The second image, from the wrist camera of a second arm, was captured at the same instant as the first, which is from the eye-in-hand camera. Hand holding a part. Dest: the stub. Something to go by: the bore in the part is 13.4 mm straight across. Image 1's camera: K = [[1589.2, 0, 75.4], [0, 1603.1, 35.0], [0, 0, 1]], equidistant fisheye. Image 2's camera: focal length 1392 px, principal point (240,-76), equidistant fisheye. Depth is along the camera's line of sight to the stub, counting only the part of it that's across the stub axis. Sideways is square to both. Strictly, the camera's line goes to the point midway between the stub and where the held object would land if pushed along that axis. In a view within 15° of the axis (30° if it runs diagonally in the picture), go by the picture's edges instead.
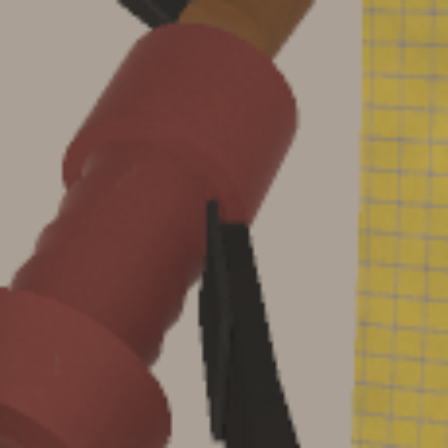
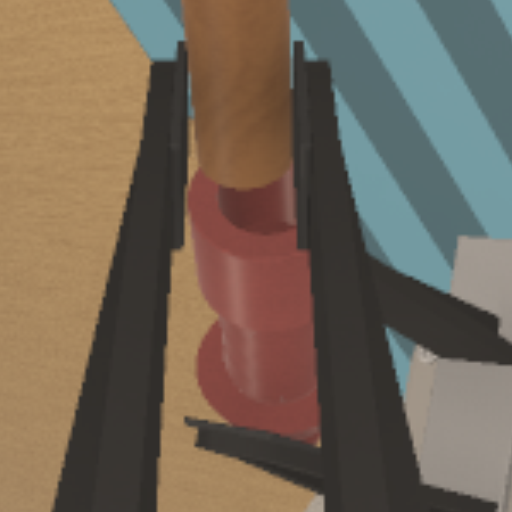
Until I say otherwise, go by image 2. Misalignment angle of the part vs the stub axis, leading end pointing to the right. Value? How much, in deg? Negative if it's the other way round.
0
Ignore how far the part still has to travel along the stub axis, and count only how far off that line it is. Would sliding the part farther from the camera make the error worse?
Yes
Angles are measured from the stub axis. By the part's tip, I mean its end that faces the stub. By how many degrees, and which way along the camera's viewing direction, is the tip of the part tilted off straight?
6° toward the camera
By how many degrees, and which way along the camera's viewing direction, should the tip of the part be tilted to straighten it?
6° away from the camera
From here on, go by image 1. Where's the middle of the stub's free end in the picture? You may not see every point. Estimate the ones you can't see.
(216,50)
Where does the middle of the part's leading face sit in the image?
(210,97)
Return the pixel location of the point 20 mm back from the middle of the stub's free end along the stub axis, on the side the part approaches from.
(138,149)
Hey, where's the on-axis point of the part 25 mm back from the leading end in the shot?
(126,246)
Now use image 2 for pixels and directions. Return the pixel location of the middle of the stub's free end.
(246,163)
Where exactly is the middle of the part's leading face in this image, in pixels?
(267,194)
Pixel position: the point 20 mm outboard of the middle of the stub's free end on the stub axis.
(253,263)
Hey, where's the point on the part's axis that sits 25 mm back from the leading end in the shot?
(273,296)
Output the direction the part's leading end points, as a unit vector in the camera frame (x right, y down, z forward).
[-0.05, -0.75, -0.66]
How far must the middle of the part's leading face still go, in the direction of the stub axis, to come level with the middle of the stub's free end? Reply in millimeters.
9.5 mm
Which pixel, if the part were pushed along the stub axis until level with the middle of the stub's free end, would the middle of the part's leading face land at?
(264,144)
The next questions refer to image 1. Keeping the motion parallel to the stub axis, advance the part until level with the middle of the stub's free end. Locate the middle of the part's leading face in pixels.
(245,51)
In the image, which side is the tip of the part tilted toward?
Left
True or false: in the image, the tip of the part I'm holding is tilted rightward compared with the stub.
False
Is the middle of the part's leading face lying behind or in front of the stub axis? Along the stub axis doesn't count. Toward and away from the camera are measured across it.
in front
